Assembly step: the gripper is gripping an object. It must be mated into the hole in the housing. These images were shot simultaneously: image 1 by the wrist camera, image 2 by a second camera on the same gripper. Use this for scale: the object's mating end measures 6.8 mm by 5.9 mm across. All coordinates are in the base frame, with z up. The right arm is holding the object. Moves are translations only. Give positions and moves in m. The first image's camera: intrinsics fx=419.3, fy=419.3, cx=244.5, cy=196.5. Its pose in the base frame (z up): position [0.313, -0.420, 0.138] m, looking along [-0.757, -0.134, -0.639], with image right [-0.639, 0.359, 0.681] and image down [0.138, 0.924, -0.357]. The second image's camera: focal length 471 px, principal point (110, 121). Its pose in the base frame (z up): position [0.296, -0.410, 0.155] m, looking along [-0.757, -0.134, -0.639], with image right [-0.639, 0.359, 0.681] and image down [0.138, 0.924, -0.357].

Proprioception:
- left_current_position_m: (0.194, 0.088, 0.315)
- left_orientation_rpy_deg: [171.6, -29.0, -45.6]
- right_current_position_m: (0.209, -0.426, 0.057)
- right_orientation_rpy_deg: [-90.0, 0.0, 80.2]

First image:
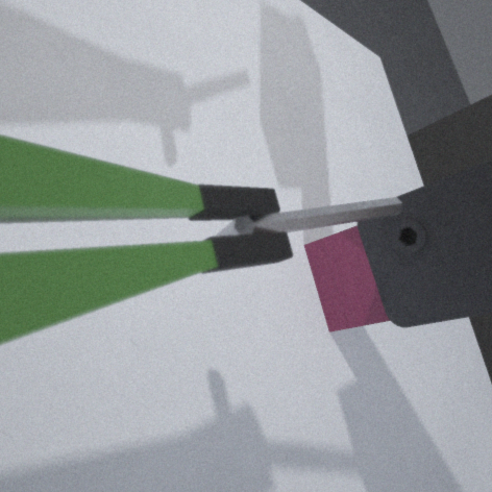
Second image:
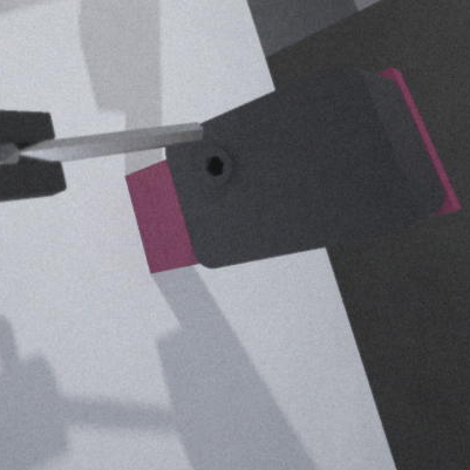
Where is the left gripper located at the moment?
(0.194, 0.088, 0.315)
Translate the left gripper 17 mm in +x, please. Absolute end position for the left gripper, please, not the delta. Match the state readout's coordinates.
(0.211, 0.088, 0.315)
